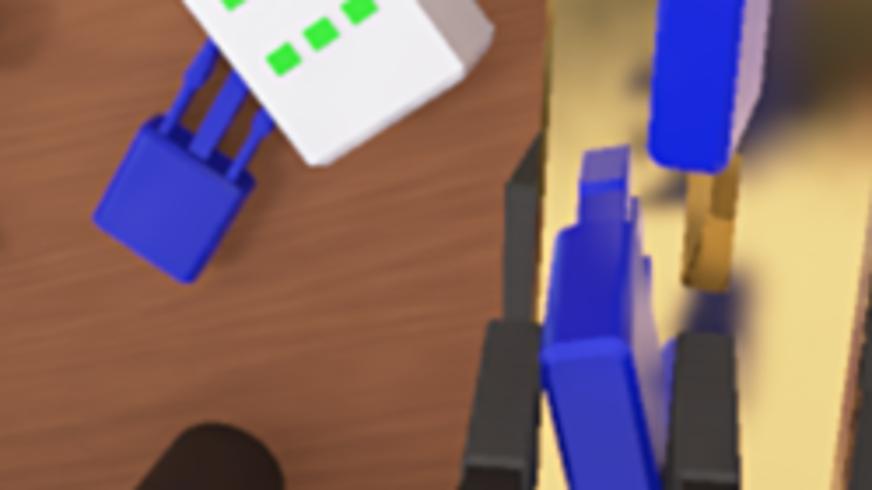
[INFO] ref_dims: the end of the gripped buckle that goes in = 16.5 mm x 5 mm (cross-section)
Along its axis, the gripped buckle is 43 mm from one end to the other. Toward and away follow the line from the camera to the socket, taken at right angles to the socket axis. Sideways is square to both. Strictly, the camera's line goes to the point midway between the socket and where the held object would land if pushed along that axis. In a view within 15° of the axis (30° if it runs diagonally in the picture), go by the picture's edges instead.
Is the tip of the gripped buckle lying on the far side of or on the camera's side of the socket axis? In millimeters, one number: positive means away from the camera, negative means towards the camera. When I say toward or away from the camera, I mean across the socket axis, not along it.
-0.7

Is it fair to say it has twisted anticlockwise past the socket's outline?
Yes

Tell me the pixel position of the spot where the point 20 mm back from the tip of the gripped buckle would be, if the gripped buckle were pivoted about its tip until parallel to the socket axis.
(574, 288)

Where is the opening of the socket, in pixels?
(710, 221)

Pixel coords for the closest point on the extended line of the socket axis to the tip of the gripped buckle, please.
(695, 254)

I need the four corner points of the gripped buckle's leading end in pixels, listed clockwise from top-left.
(582, 150), (630, 143), (653, 267), (607, 273)

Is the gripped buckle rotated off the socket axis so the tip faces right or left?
Left

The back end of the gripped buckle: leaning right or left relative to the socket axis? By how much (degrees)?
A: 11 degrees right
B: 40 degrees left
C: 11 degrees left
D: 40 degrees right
A

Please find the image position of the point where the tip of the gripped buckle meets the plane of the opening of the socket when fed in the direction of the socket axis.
(636, 178)

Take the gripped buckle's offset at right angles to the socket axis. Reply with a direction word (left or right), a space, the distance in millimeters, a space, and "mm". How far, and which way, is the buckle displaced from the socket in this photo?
left 9.4 mm

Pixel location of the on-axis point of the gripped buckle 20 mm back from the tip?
(612, 306)

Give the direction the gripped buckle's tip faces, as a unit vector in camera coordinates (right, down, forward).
[0.06, -0.50, 0.87]

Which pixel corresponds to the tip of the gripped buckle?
(618, 210)

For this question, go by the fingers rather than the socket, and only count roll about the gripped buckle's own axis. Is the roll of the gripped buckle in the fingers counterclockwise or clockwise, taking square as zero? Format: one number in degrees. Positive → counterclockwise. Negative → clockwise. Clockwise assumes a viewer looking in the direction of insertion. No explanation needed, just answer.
13

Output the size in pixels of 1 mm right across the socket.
9.1

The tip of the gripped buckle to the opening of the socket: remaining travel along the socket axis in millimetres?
9.3 mm
